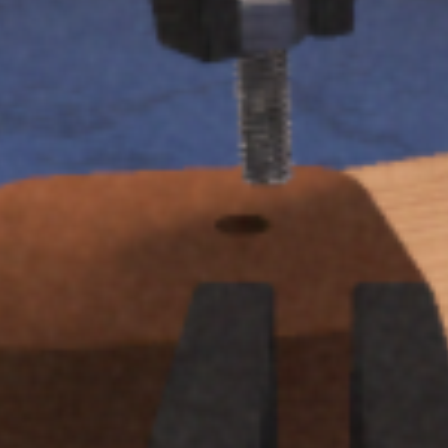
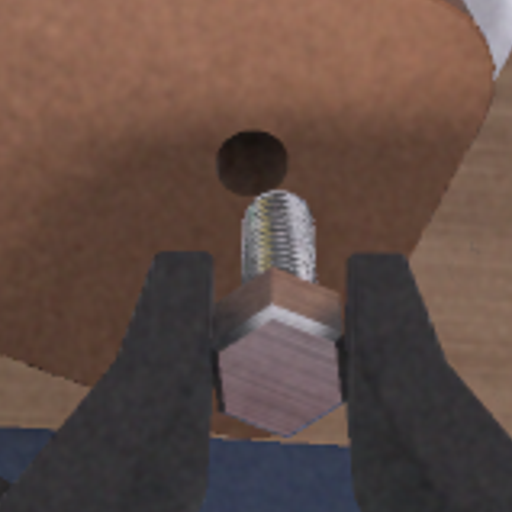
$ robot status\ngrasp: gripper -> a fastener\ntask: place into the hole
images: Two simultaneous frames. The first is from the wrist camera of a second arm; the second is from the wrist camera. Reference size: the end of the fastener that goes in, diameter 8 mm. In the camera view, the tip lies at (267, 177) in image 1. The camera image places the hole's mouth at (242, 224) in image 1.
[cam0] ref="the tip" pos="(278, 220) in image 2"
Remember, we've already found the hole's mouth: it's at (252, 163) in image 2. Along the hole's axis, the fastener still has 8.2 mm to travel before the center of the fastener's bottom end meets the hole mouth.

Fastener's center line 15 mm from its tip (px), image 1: (262, 82)
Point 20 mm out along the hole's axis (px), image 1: (243, 99)
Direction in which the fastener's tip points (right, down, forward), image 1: [0.03, 0.87, 0.49]
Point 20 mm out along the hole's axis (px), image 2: (263, 252)
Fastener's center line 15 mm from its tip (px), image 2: (279, 294)
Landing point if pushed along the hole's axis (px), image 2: (272, 185)
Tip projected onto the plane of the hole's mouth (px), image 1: (266, 227)

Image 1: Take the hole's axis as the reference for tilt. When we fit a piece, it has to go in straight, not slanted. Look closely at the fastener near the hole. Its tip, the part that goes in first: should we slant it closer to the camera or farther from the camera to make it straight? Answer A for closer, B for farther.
A

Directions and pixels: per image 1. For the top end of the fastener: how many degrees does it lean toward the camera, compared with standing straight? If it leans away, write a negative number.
+2.3°

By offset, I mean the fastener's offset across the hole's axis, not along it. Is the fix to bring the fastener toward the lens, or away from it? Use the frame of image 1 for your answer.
Away from the lens, 1 mm.

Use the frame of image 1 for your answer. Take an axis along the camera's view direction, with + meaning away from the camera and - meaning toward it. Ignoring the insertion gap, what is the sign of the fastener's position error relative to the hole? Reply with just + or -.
-

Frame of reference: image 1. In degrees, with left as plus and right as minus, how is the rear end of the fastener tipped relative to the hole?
+3.4°

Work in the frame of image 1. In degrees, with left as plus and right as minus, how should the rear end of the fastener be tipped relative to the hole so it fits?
-3.4°
